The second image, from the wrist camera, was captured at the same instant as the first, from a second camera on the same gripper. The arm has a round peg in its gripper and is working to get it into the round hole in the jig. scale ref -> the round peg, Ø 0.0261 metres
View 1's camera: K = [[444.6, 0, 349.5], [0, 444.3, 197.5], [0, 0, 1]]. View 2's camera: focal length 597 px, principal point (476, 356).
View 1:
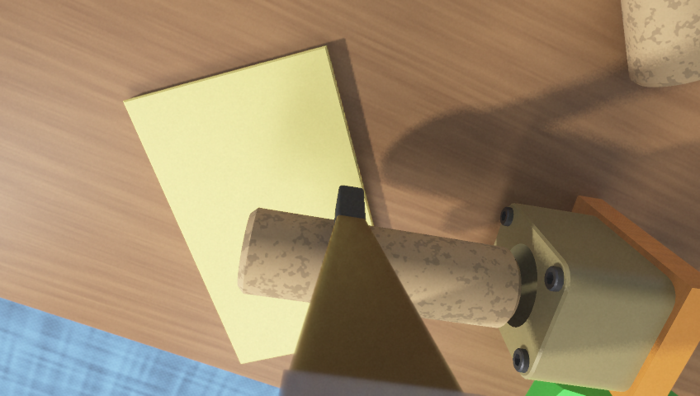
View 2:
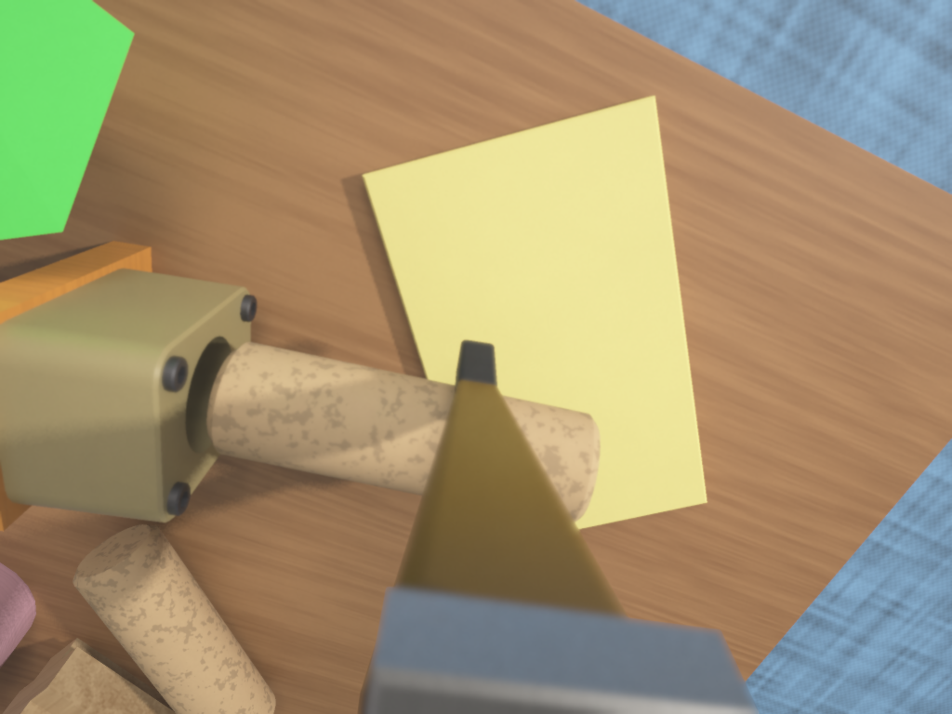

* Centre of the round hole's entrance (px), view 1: (516, 284)
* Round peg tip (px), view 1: (503, 287)
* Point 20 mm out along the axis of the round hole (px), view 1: (457, 275)
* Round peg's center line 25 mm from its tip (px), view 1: (429, 276)
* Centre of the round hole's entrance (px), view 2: (211, 394)
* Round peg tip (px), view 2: (229, 395)
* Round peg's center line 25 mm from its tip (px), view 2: (337, 418)
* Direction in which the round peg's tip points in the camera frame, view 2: [-0.98, -0.21, -0.03]
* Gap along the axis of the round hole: 4.6 mm
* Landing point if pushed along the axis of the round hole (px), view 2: (209, 392)
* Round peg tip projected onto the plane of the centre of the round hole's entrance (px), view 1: (517, 289)
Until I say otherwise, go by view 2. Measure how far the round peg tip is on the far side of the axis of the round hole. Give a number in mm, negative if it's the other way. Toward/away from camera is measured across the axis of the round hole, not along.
-1.5
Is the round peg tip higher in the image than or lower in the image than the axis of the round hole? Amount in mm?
0.2 mm higher
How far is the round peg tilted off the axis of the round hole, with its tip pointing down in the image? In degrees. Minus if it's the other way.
-4
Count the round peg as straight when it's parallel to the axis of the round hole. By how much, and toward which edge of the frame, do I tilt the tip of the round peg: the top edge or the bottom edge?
4° toward the bottom edge
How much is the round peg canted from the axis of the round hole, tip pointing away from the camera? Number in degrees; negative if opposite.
2
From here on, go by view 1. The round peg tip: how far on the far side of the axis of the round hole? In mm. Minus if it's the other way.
-0.6
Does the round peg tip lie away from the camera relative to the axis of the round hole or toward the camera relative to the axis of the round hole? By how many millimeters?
0.6 mm toward
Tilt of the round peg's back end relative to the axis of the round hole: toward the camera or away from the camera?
Toward
